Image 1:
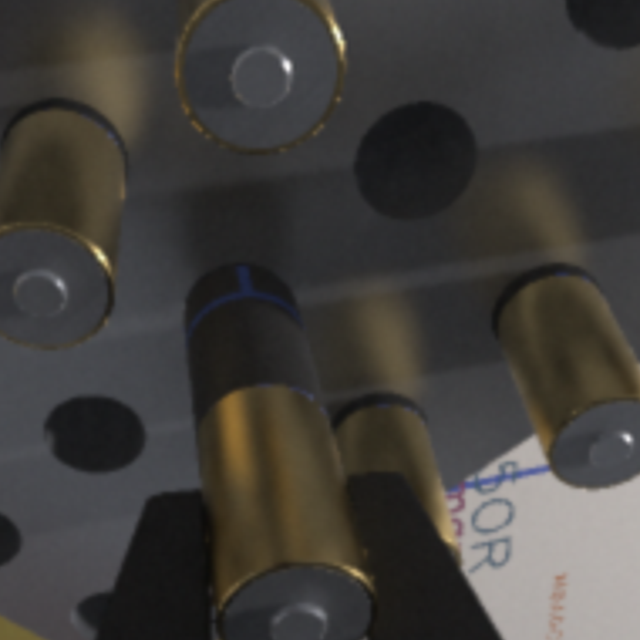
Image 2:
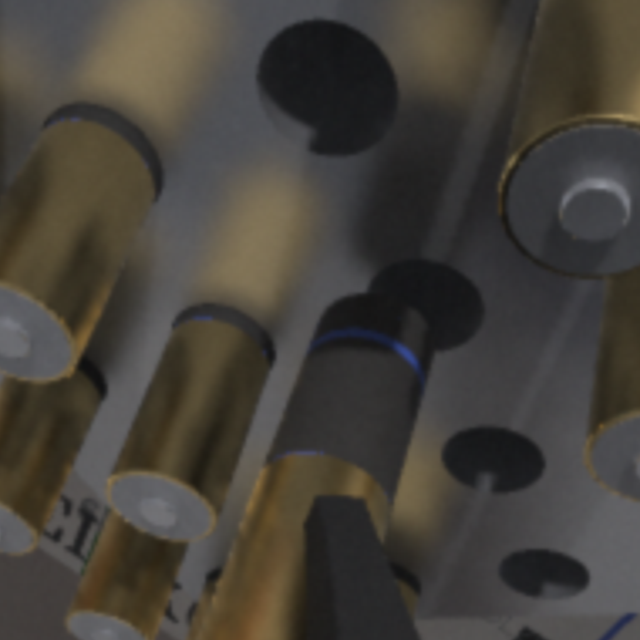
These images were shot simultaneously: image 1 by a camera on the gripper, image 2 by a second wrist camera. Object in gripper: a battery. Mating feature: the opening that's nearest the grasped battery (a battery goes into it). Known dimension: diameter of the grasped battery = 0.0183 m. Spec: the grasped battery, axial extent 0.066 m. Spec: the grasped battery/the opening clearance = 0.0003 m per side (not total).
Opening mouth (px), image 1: (239, 312)
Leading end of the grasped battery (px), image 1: (240, 316)
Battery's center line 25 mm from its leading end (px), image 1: (258, 409)
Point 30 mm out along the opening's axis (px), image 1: (247, 424)
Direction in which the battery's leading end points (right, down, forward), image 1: [-0.11, -0.66, 0.74]
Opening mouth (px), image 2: (423, 307)
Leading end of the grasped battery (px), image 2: (375, 341)
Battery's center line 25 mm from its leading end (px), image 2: (336, 461)
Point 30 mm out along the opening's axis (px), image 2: (386, 454)
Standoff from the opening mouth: 10.4 mm
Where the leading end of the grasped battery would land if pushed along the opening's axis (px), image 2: (388, 293)
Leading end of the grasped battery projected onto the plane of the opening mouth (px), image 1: (238, 282)
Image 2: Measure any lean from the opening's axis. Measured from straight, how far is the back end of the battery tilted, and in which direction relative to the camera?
4°, toward the camera
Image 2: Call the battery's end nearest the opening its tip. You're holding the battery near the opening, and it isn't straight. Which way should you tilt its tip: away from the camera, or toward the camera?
toward
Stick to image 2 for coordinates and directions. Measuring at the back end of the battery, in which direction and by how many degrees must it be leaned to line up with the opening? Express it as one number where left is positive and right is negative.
-2°
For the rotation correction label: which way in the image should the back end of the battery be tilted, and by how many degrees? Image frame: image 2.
Right, 2°
